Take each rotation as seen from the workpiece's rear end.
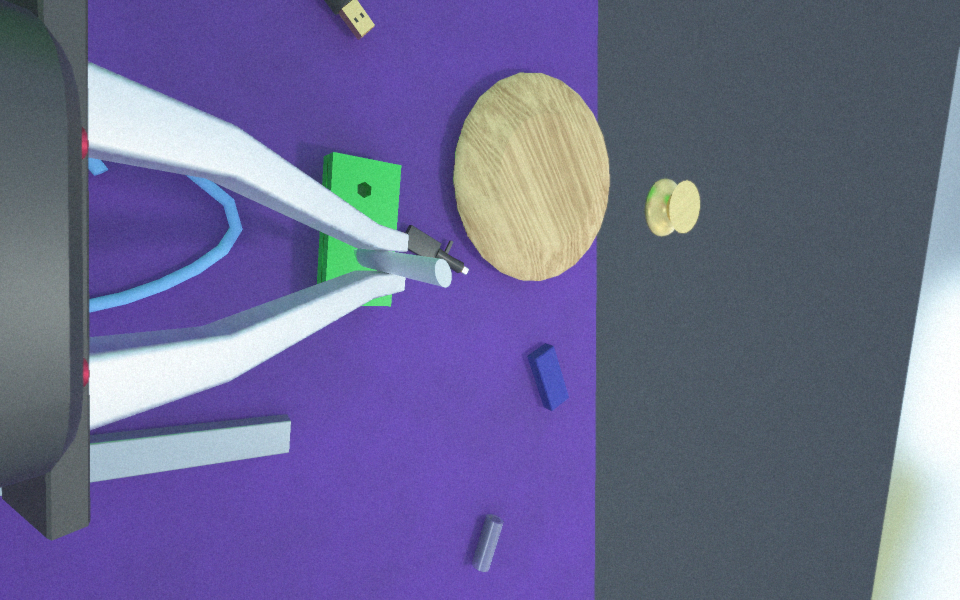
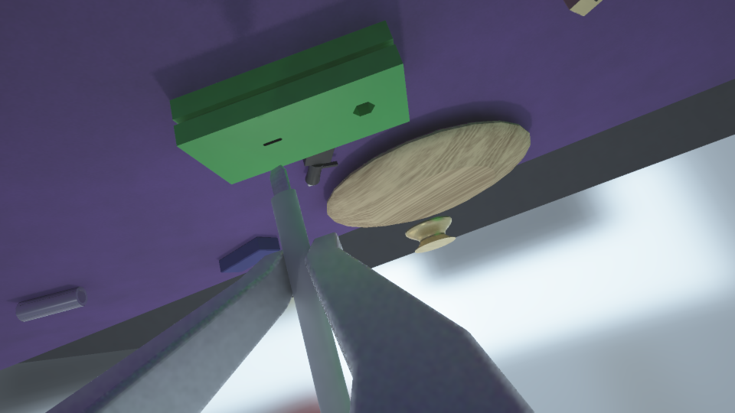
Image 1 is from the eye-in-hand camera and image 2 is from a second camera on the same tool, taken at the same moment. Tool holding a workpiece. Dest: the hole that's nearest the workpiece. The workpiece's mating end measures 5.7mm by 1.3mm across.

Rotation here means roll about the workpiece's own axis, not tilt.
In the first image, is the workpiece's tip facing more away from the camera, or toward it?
away

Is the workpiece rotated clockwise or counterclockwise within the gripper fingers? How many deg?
counterclockwise, 23°

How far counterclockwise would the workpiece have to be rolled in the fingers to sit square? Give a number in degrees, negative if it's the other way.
-23
